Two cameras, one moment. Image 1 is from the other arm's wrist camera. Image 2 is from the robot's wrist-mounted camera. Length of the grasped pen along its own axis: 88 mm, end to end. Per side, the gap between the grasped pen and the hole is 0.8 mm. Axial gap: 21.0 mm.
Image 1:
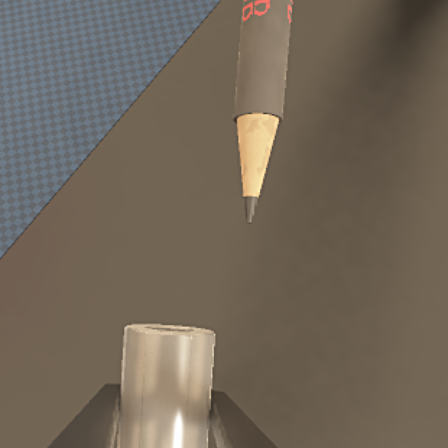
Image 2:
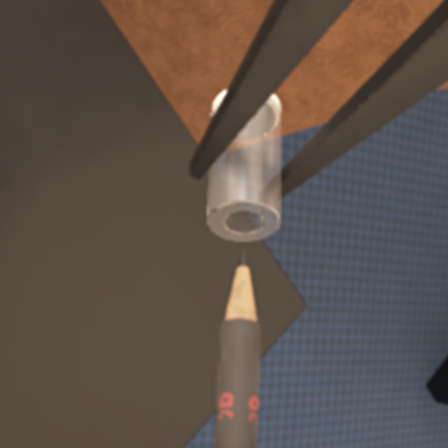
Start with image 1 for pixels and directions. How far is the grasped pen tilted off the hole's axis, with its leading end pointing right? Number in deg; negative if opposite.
-1

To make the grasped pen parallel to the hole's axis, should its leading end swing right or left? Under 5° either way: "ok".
ok

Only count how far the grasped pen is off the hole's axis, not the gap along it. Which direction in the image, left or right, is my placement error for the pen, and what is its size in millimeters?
Right, 13.7 mm

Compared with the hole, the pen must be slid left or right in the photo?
Left

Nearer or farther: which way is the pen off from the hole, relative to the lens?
Nearer

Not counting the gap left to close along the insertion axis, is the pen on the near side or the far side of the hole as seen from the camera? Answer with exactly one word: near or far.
near
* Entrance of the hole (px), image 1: (169, 328)
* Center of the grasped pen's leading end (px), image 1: (248, 222)
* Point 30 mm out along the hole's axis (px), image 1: (178, 185)
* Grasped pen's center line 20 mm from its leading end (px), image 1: (258, 106)
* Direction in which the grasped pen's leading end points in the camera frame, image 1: [-0.07, 1.00, 0.05]
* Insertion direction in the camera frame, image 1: [-0.06, 1.00, 0.06]
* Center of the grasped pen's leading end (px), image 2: (243, 250)
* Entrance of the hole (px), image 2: (243, 223)
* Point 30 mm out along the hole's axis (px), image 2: (241, 329)
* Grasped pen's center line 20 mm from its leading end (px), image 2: (240, 336)
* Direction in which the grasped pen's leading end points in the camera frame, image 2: [0.06, -0.94, 0.33]
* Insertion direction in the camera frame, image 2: [0.05, -0.94, 0.33]
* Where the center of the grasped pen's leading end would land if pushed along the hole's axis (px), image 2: (245, 169)
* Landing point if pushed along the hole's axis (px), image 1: (240, 341)
